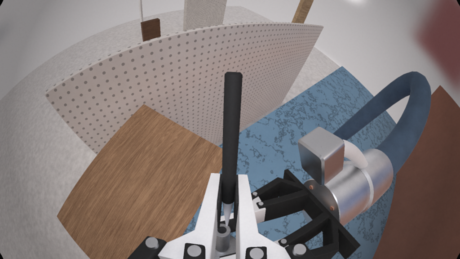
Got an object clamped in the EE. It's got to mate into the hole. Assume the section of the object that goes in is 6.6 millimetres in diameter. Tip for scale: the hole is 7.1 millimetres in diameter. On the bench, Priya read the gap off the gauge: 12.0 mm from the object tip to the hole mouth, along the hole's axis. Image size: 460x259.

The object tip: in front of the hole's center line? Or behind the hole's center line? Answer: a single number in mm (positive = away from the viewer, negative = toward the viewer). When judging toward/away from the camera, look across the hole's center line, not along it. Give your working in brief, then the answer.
Tip at (226, 225), hole at (222, 229)
Gap along the axis ≈ 12.0 mm
Pushed straight in, it lands at (226, 234)
Its miss has a component of 4.4 px toward the viewer
Scale that way ≈ 1.05 px/mm
Offset = 4.4 / 1.05 = 4.2 mm
So: -4.2

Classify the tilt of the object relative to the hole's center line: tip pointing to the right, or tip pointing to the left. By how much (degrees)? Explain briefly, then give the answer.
Tip at (226, 225)
50 mm back along its center line: (229, 167)
If it were straight, that would be at (230, 167)
The difference has a component of 0.8 px to the left
At about 1.98 px/mm, that's 0.8 / 1.98 = 0.4 mm
Its tail end leans asin(0.4 / 50) = 0° that way
So: 0°

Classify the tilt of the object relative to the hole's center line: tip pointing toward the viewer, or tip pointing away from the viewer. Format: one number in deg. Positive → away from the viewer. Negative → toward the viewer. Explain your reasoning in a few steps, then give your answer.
If it were straight, the object would be seen about 35° from end-on
It's seen about 35° from end-on
Its tail end leans 35 - 35 = 0°
So: 0

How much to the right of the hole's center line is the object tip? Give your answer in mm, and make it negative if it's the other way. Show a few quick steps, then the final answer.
Tip at (226, 225), hole at (222, 229)
Gap along the axis ≈ 12.0 mm
Pushed straight in, it lands at (226, 234)
Its miss has a component of 4.4 px to the right
Scale that way ≈ 1.34 px/mm
Offset = 4.4 / 1.34 = 3.3 mm
So: +3.3
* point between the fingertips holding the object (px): (228, 188)
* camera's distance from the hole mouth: 13.1 cm
